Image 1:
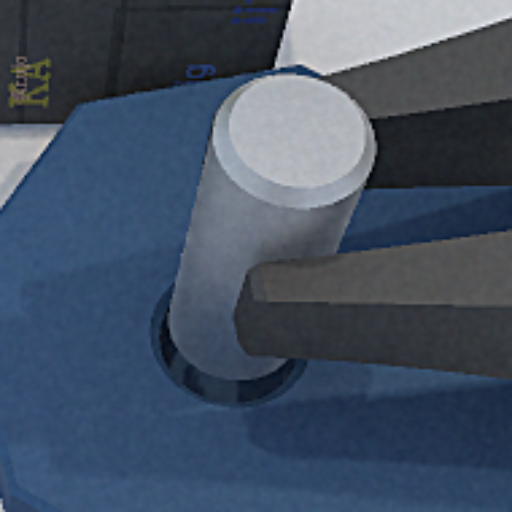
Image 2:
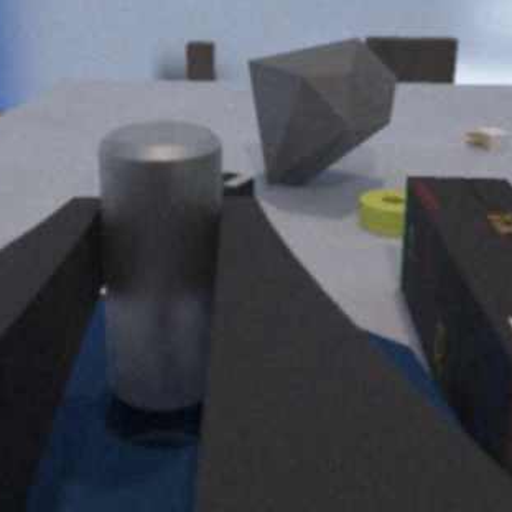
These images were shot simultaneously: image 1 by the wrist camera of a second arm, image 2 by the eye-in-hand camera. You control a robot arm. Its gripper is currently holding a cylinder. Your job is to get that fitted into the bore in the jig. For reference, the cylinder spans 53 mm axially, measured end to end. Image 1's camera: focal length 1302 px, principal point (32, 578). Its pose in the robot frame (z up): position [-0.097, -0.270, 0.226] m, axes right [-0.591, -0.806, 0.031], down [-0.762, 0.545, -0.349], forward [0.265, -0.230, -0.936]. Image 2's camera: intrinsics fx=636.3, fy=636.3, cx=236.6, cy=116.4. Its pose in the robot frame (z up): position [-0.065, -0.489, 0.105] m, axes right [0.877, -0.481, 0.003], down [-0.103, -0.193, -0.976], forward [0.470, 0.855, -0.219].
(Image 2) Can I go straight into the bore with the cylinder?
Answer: Yes. It's lined up and straight, so push it straight in.
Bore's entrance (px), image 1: (230, 335)
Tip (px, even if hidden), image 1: (231, 328)
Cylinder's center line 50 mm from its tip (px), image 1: (292, 146)
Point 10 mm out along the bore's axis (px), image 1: (240, 305)
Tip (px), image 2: (166, 380)
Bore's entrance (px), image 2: (169, 397)
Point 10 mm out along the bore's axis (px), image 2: (168, 355)
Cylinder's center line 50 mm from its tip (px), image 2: (160, 149)
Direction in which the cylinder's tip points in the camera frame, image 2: [0.00, 0.98, 0.22]
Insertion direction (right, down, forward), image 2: [0.00, 0.98, 0.22]
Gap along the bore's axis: 3.7 mm
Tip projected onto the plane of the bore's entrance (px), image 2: (166, 395)
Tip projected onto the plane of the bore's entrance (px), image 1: (228, 338)

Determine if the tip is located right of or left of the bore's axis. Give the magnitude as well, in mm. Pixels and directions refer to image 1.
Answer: Left, 0.2 mm

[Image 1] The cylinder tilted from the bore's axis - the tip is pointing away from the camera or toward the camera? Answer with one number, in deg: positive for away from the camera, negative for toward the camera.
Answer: 0
